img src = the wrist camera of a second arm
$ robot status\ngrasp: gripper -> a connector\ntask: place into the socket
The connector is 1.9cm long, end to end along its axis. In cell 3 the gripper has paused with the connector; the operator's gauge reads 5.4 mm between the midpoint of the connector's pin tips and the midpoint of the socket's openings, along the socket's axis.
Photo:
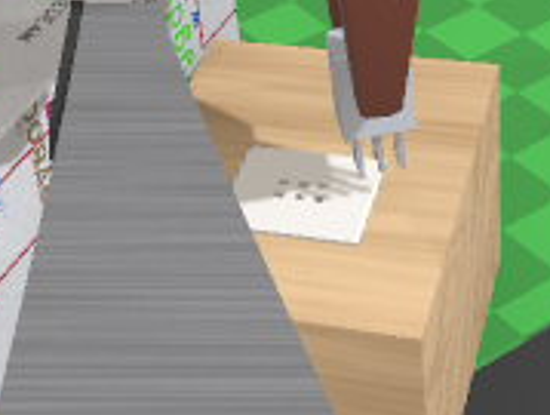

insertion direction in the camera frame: [0.12, 0.82, 0.57]
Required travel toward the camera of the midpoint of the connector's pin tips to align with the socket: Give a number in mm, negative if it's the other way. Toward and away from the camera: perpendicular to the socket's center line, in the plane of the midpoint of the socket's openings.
-3
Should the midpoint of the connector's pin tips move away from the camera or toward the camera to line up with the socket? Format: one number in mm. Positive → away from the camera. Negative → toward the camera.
3
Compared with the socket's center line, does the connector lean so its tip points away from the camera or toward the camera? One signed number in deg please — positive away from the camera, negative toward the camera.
0
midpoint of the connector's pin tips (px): (379, 164)
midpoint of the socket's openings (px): (301, 189)
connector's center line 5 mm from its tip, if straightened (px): (377, 132)
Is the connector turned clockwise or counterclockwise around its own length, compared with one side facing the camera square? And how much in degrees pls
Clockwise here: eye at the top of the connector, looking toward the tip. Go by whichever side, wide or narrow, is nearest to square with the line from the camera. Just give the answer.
8° counterclockwise
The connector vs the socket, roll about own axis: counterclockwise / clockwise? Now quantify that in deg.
25° counterclockwise
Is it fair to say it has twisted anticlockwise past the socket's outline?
Yes
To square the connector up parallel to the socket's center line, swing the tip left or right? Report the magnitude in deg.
2° left
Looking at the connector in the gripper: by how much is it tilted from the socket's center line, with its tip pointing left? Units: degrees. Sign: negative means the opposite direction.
-2
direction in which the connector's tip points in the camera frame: [0.15, 0.81, 0.57]
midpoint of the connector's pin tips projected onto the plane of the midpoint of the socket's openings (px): (381, 198)
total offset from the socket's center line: 10 mm
